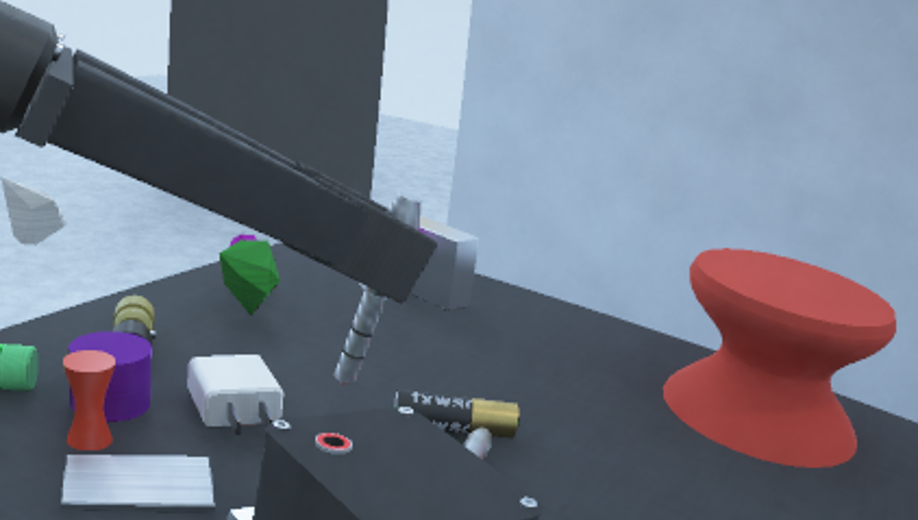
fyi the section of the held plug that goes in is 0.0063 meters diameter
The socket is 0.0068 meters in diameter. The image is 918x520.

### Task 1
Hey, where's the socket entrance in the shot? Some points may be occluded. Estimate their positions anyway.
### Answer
[333, 441]

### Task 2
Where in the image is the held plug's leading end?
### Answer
[343, 380]

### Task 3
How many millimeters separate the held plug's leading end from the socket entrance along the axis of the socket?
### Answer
20.1 mm

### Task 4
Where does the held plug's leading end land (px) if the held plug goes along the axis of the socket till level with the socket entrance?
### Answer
[331, 442]

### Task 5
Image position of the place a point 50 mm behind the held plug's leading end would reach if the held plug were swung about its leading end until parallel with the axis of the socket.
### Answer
[373, 212]

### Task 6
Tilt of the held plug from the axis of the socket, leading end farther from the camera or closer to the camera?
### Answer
Farther

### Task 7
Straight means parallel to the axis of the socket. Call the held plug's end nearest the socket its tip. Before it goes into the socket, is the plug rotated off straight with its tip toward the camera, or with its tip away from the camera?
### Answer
It's rotated with its tip away from the camera.

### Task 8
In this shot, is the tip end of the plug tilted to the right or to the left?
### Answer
It's tilted to the left.

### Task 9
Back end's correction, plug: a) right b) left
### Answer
b
